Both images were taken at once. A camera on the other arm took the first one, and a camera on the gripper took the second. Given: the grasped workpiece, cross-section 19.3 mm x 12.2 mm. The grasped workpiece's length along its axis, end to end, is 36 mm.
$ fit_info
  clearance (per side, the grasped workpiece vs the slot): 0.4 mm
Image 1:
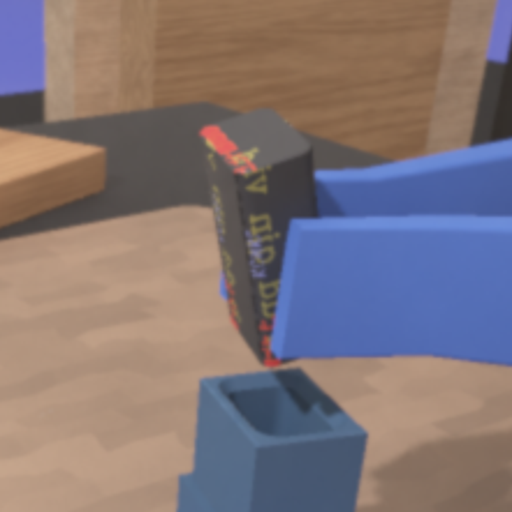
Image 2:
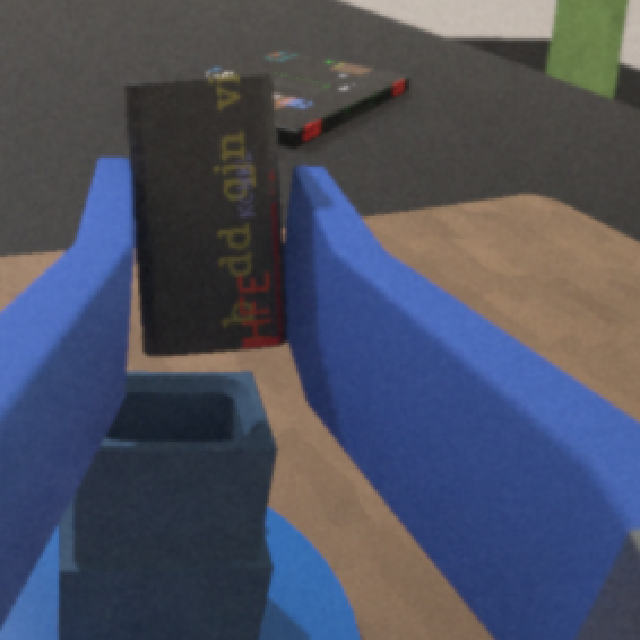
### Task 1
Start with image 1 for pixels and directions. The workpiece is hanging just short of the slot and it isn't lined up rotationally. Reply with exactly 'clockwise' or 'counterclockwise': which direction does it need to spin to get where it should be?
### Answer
counterclockwise
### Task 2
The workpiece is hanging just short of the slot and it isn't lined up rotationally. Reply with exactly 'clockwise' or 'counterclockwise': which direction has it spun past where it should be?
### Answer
clockwise
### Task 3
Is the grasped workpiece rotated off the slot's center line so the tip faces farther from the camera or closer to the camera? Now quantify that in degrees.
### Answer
Farther, 13°
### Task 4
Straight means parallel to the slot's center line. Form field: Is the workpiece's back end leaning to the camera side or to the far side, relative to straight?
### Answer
The back end leans 13° to the camera side.
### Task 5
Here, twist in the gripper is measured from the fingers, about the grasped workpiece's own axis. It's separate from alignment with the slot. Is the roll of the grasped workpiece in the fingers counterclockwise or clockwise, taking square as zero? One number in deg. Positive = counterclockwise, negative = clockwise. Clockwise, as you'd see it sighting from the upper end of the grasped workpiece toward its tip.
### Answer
-1
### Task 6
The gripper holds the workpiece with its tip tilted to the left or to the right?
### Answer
The tip is tilted to the right.
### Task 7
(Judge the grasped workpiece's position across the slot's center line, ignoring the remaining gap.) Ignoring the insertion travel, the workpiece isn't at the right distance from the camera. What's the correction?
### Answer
Bring it closer to the camera.
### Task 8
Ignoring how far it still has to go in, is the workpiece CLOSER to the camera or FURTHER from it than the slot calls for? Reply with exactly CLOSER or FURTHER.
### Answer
FURTHER
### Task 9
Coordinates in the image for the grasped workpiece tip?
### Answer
[278, 331]
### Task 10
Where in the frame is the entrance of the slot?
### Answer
[280, 402]
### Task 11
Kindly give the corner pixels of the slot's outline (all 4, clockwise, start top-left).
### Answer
[224, 382], [290, 375], [340, 424], [268, 433]
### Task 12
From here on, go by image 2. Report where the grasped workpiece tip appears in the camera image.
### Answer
[213, 341]
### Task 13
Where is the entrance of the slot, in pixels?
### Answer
[171, 406]
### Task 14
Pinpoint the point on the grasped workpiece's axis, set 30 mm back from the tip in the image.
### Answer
[199, 123]
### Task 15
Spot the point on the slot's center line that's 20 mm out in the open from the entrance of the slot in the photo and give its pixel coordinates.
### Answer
[182, 283]
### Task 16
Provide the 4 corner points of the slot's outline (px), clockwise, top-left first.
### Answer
[99, 381], [234, 382], [248, 432], [102, 432]
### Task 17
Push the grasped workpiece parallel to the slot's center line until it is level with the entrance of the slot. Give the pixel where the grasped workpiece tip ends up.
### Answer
[205, 408]
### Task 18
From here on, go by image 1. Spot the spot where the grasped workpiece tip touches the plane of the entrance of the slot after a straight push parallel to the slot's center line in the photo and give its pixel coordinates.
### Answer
[272, 391]
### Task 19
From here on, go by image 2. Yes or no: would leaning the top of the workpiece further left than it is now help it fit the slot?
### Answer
no
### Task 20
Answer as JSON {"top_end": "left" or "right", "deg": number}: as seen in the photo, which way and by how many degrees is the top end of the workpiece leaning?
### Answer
{"top_end": "left", "deg": 9}
